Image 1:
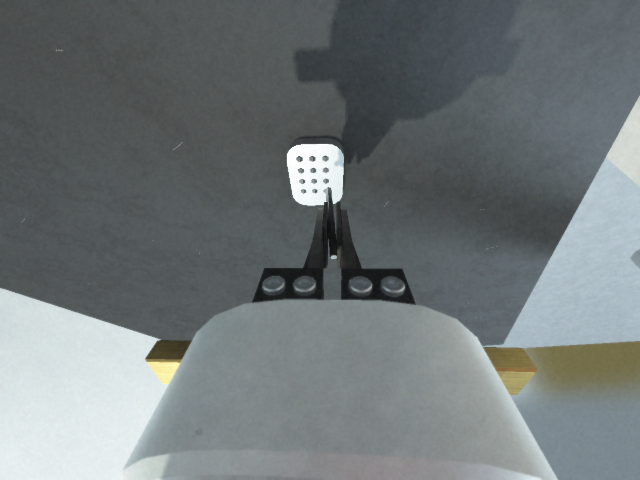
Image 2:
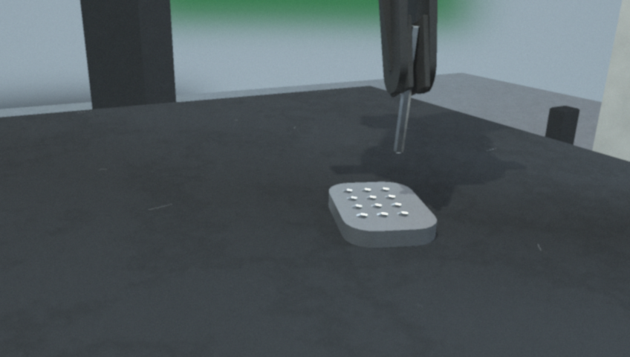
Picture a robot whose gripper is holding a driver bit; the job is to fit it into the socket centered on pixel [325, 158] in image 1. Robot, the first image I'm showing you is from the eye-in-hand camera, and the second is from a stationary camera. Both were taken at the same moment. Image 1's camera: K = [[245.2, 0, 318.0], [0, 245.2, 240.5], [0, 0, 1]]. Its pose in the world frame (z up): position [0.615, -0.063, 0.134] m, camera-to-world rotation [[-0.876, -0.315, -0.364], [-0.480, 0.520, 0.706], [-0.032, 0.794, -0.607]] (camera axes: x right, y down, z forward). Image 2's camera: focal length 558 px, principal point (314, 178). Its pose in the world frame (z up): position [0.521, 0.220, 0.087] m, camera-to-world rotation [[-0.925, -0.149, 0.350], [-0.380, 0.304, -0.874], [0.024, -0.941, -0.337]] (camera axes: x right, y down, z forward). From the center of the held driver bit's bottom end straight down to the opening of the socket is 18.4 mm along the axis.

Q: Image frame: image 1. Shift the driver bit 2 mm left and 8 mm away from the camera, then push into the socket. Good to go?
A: No. That move goes the wrong way. Swing the driver bit's back end 3° left, pivoting on its leading end. Roll it 16° clockwise, as seen from its back end. Move the driver bit 2 mm left and 8 mm toward the camera. Then slide it straight in.
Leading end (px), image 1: (328, 189)
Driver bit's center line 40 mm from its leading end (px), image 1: (332, 245)
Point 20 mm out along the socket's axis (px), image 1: (324, 180)
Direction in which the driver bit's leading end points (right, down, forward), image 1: [-0.03, -0.79, 0.61]
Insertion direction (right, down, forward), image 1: [0.03, -0.79, 0.61]
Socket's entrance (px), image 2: (384, 189)
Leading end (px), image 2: (398, 152)
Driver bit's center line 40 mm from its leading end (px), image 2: (412, 45)
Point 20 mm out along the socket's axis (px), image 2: (388, 142)
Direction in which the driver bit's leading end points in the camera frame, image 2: [-0.08, 0.94, 0.32]
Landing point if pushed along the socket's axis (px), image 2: (394, 196)
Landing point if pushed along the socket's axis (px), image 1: (328, 169)
